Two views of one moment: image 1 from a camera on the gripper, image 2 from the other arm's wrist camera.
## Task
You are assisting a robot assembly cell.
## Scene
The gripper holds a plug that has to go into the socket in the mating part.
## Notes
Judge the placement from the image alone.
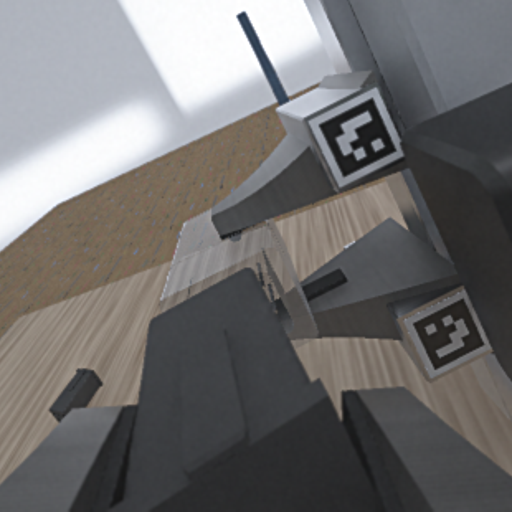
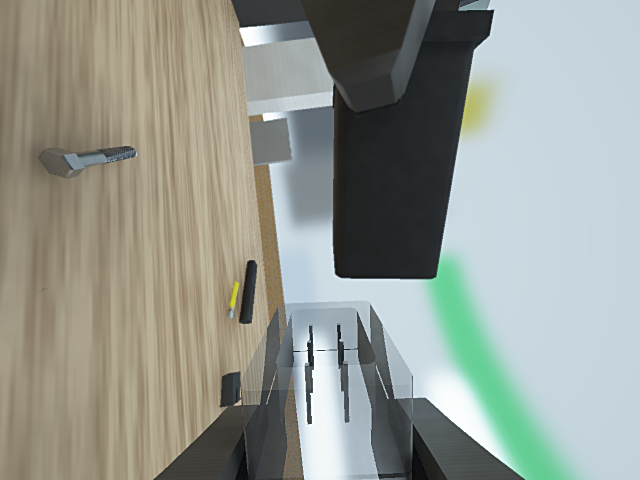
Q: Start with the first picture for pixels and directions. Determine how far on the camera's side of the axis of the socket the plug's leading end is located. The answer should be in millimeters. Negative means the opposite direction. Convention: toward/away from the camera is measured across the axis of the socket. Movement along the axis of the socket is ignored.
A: 8.4

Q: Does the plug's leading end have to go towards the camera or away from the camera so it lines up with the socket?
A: away

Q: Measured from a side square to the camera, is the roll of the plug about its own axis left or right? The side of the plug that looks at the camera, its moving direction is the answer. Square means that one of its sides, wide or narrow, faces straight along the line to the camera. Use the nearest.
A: left

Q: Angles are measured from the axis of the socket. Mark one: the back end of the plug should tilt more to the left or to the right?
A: left

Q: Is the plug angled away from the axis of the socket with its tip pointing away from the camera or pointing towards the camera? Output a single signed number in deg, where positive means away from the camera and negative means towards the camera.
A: 6

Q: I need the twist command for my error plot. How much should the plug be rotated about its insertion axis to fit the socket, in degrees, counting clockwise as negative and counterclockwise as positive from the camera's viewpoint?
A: 2°

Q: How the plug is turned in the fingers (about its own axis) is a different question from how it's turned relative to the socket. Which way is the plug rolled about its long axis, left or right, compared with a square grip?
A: left

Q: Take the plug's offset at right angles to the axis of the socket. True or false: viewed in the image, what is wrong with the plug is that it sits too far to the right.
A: False

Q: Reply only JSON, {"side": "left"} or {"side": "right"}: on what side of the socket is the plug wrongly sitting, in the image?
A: {"side": "left"}
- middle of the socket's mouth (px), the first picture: [239, 319]
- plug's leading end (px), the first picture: [218, 329]
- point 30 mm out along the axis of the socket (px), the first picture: [250, 490]
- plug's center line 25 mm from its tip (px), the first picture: [249, 491]
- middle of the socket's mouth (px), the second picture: [324, 330]
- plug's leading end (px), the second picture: [373, 256]
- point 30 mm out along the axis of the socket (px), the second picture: [318, 166]
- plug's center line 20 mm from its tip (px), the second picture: [381, 135]
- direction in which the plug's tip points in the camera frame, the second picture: [0.00, 0.96, 0.28]
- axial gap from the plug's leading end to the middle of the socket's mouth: 13.7 mm
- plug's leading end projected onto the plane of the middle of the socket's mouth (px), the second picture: [373, 328]
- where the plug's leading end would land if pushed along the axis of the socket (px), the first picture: [219, 282]
